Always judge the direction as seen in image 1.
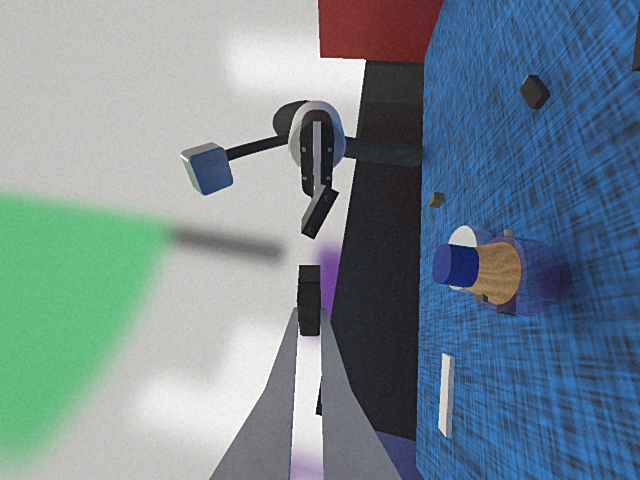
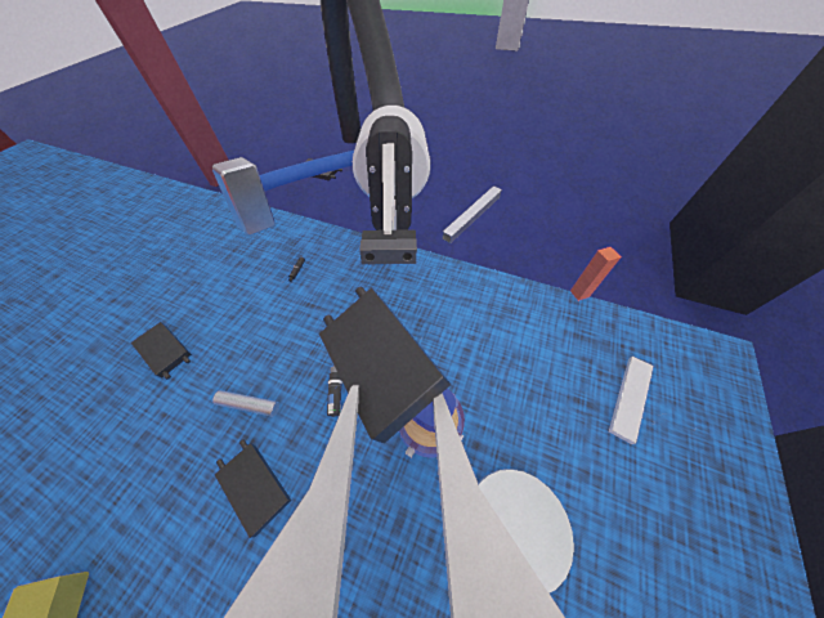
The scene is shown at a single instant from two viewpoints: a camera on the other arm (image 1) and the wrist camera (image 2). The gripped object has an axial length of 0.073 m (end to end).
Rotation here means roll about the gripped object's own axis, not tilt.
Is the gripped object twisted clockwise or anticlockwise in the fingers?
Clockwise
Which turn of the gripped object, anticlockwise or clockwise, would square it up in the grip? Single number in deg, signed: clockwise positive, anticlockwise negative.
-29
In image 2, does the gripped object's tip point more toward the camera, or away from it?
Away
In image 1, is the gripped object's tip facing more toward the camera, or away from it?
Toward
